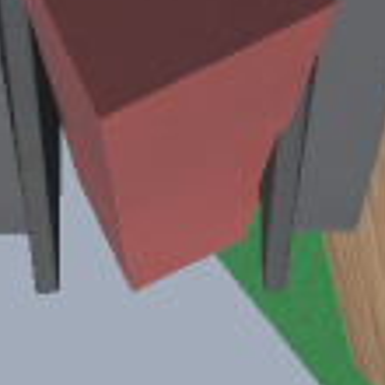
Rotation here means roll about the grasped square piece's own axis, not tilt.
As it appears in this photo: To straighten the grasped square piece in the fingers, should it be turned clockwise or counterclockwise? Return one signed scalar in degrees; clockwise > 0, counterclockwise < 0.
+25

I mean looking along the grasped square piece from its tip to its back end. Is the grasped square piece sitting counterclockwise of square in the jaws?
no

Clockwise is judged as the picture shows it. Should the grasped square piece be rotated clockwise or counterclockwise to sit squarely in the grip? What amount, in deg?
clockwise, 25°

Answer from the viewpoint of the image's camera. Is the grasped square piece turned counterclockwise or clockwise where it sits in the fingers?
counterclockwise

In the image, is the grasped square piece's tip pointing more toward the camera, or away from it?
away
